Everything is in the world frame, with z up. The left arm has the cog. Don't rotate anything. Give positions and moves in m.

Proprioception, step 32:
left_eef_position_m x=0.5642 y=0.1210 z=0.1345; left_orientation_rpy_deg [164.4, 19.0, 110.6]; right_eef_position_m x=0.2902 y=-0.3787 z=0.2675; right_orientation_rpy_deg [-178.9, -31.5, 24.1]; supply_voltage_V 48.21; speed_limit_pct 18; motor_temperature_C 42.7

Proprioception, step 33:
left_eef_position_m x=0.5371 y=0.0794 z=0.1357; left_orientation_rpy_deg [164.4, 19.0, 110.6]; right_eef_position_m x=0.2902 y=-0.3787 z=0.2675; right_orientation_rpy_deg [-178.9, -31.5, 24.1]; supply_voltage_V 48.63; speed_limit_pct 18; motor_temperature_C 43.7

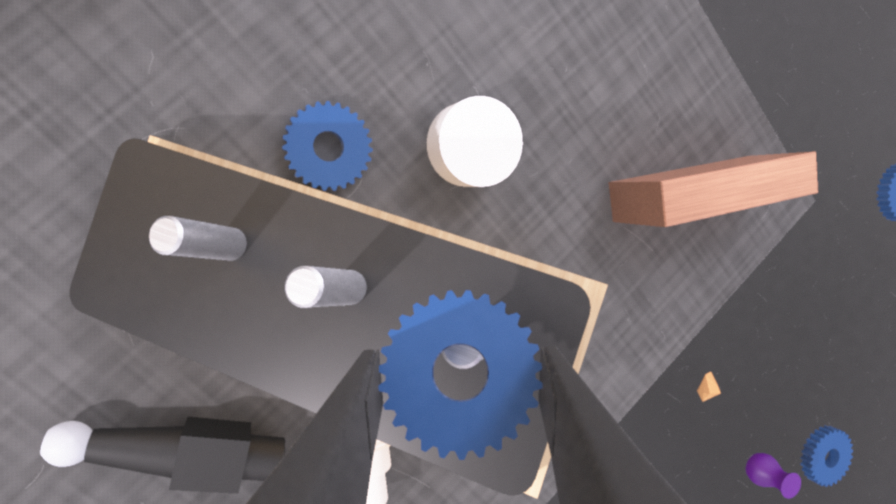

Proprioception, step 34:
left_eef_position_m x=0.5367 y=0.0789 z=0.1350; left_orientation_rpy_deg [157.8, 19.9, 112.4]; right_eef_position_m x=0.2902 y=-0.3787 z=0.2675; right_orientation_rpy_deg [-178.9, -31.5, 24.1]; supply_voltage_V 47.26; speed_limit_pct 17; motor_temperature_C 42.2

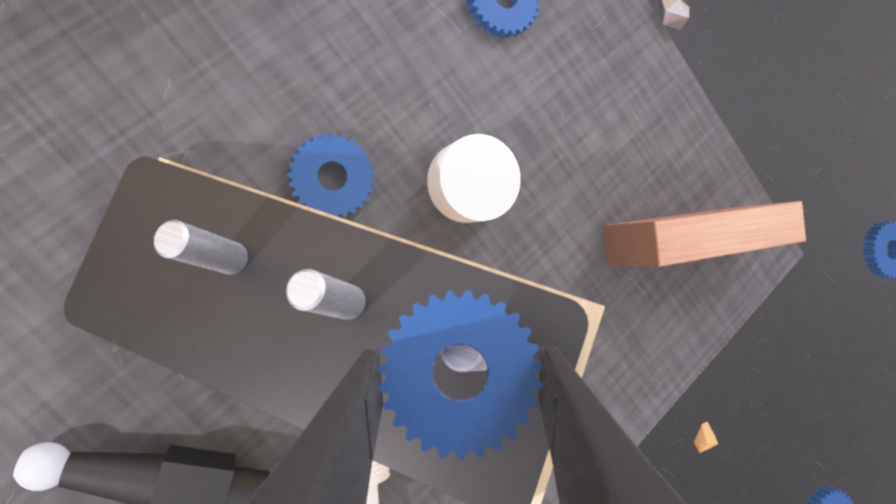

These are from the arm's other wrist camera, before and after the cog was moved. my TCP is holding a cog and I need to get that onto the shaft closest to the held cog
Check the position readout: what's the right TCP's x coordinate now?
0.2902 m
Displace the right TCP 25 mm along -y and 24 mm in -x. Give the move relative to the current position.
x=-0.0240 y=-0.0250 z=0.0000
